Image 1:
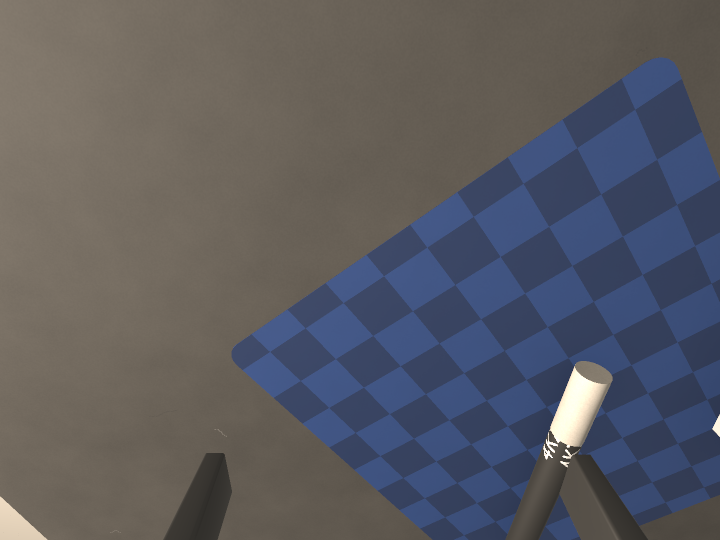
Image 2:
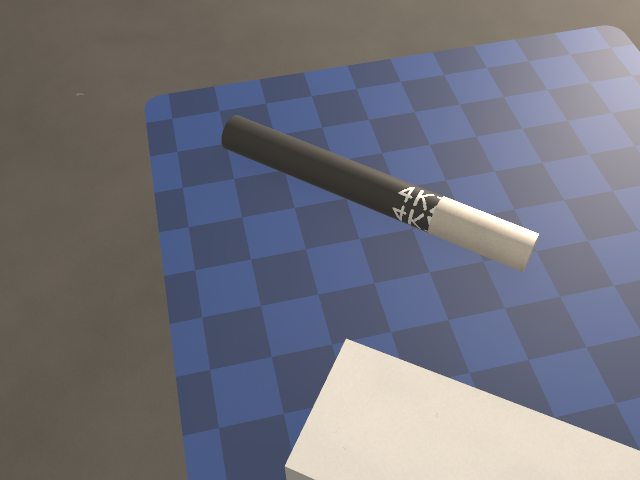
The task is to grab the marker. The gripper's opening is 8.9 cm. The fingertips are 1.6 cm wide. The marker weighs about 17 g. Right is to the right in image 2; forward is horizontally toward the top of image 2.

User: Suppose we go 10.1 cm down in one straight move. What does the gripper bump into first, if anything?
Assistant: The table
